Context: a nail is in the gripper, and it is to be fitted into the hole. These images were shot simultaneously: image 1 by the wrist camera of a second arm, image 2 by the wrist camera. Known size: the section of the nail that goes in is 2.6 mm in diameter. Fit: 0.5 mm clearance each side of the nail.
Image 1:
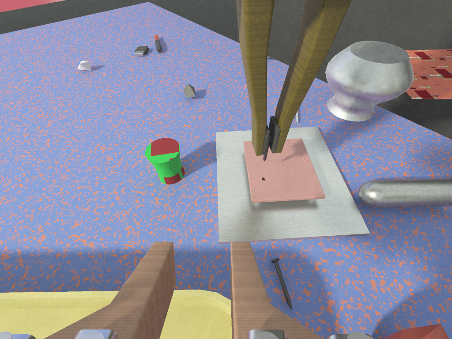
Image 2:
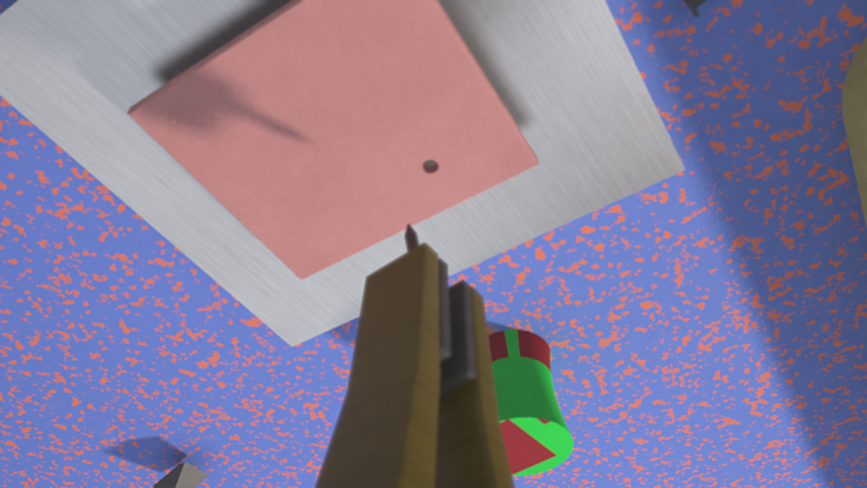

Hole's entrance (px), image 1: x=263, y=178
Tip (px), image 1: x=264, y=161
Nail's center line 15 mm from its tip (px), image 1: x=266, y=150
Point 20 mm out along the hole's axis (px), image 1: x=266, y=162
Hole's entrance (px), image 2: x=430, y=166
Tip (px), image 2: x=408, y=224
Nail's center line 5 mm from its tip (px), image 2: x=411, y=239
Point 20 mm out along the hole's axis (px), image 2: x=430, y=226
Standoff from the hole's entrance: 15.1 mm
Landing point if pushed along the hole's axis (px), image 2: x=409, y=179
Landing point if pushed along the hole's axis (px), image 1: x=262, y=173

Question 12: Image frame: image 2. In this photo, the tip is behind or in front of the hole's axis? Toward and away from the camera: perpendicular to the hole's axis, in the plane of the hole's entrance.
Behind

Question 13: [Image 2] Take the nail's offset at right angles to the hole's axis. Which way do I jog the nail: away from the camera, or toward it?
toward

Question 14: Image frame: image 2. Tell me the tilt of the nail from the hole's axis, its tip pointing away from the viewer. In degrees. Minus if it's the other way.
3

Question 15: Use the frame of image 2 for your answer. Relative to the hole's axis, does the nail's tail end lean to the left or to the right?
Right

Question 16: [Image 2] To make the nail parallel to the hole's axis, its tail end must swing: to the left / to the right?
Left

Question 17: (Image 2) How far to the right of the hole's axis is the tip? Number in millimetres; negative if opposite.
-4.4

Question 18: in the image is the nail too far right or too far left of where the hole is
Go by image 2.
too far left
